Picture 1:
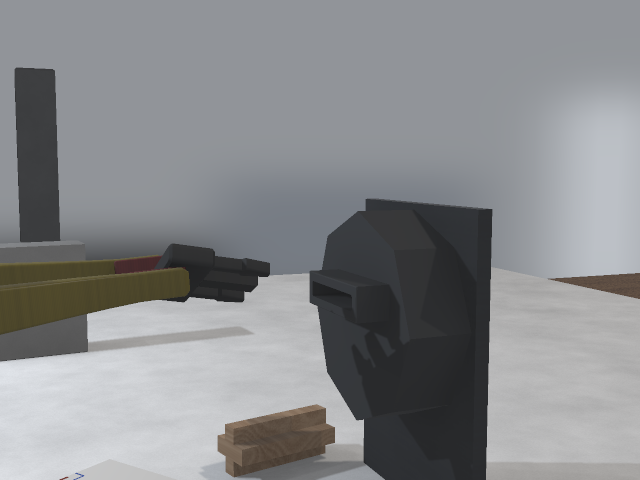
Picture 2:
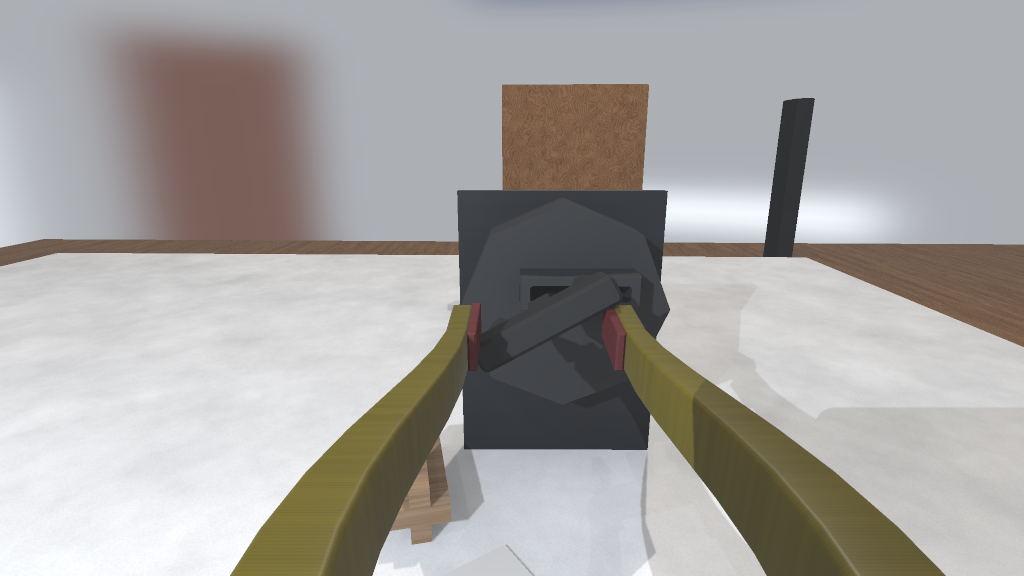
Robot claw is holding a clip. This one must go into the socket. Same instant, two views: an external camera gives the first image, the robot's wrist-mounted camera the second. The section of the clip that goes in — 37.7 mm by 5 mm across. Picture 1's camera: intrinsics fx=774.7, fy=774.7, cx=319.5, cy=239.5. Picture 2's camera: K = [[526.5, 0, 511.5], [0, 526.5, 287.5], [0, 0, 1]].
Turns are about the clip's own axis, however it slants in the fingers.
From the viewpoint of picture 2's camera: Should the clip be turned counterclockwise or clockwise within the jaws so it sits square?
Clockwise
